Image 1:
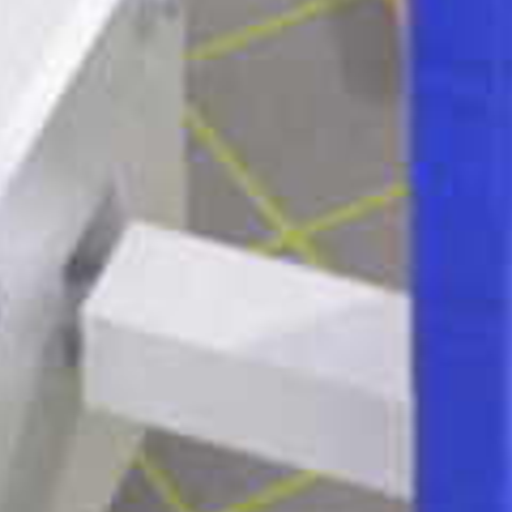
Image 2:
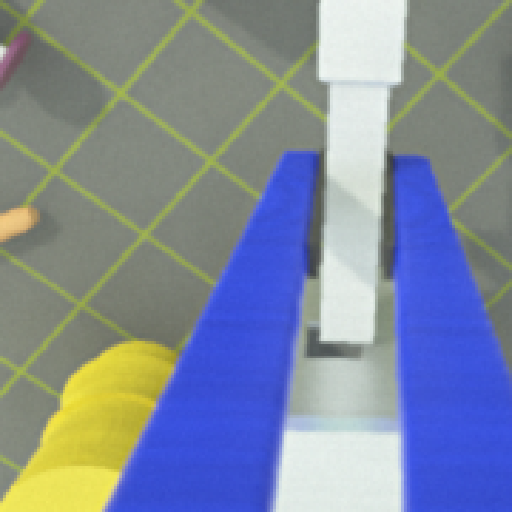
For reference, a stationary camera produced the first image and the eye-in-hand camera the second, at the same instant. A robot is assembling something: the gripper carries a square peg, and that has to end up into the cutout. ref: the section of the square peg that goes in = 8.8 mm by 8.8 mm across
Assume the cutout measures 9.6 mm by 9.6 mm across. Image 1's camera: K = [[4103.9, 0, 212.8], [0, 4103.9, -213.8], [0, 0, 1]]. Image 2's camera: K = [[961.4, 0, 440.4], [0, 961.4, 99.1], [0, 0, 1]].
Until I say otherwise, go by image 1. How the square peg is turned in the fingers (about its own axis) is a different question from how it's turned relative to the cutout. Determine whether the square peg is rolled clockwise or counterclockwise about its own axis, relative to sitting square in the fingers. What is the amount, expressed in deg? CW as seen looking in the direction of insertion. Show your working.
Across its tip, its midline runs from (82, 358) to (132, 268)
Square in the fingers, that would run from (82, 359) to (132, 267)
So it's rolled about 1° clockwise
So: 1° clockwise
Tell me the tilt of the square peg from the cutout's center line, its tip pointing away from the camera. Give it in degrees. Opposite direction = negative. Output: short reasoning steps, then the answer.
Tip at (108, 313)
10 mm back along its center line: (250, 353)
If it were straight, that would be at (250, 353)
The difference has a component of 0.0 px away from the camera
At about 3.6 px/mm, that's 0.0 / 3.6 = 0.0 mm
Its tail end leans asin(0.0 / 10) = 0° that way
So: 0
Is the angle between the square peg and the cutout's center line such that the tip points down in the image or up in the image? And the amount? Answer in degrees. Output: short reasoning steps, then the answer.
Tip at (108, 313)
10 mm back along its center line: (250, 353)
If it were straight, that would be at (250, 353)
The difference has a component of 0.0 px down in the image
At about 15.5 px/mm, that's 0.0 / 15.5 = 0.0 mm
Its tail end leans asin(0.0 / 10) = 0° that way
So: 0°
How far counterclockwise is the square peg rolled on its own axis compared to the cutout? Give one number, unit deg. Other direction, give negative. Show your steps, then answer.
Across its tip, its midline runs from (82, 358) to (132, 268)
Matched to the cutout, that would run from (82, 359) to (132, 267)
So it's rolled about 1° clockwise
So: -1
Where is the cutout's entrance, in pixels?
(95, 268)
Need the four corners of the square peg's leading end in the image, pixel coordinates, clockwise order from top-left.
(132, 221), (133, 314), (83, 405), (81, 311)
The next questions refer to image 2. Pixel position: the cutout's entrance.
(335, 340)
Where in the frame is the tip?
(347, 327)
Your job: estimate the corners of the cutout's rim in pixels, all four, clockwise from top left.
(308, 323), (363, 325), (362, 357), (304, 356)
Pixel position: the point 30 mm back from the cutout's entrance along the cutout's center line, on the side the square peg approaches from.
(342, 182)
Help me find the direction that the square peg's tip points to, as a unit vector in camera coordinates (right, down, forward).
[-0.08, 0.94, 0.34]
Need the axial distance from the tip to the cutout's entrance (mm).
1.7
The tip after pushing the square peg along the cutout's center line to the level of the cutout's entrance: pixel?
(347, 335)
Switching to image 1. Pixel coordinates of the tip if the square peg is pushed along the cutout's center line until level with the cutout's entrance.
(83, 306)
